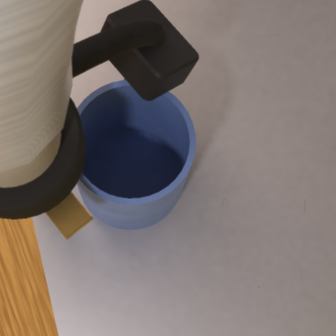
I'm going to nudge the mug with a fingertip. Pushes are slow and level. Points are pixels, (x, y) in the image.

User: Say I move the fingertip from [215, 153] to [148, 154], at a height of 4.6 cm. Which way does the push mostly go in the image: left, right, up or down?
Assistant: left

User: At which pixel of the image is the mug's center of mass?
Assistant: [131, 153]

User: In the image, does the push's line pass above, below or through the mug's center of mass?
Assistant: Through it

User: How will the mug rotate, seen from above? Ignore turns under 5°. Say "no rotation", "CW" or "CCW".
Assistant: no rotation
